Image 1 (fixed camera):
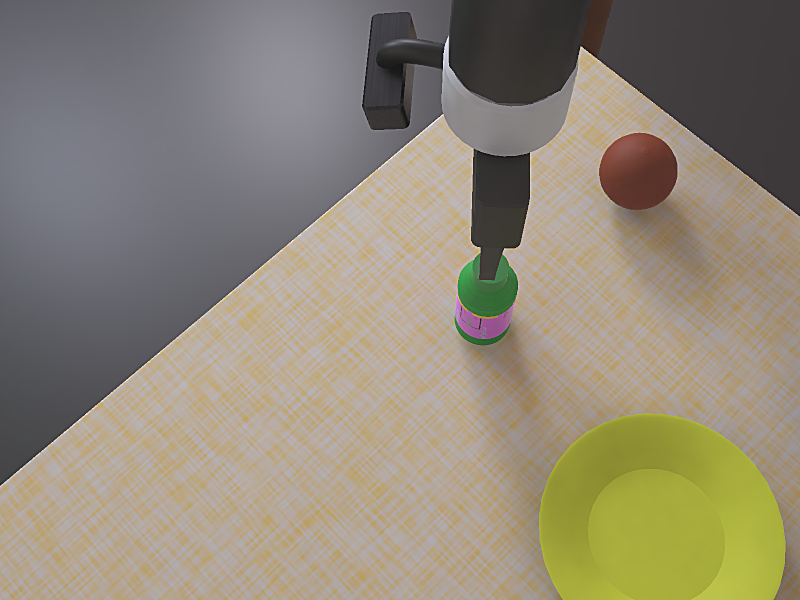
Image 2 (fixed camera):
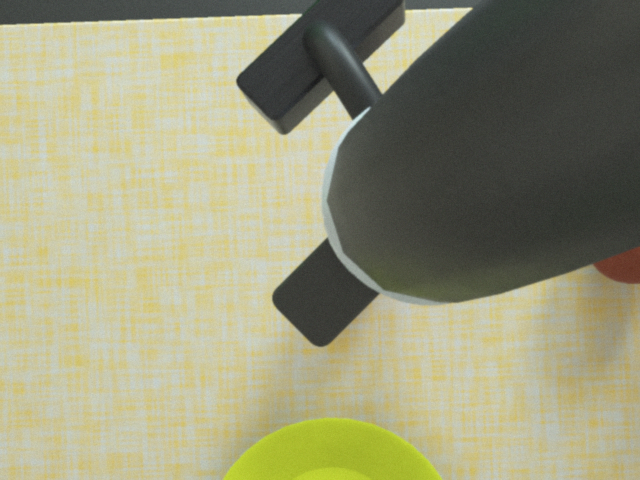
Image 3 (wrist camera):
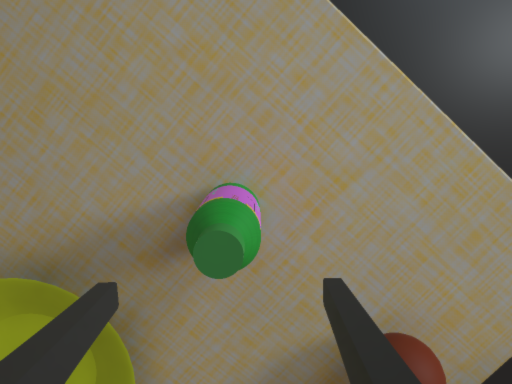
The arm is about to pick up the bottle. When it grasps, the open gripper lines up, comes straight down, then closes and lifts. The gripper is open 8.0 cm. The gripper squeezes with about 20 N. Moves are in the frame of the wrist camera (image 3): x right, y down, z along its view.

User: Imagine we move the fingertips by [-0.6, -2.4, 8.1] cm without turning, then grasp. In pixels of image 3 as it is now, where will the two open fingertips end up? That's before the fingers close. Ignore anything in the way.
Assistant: [156, 218] and [288, 215]

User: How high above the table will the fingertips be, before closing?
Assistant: 8.0 cm

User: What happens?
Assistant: It slips out of the fingers as they lift.

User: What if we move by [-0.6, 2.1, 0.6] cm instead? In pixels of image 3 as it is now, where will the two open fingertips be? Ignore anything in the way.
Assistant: [108, 340] and [305, 337]

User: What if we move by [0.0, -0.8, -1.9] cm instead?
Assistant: [96, 284] and [333, 280]
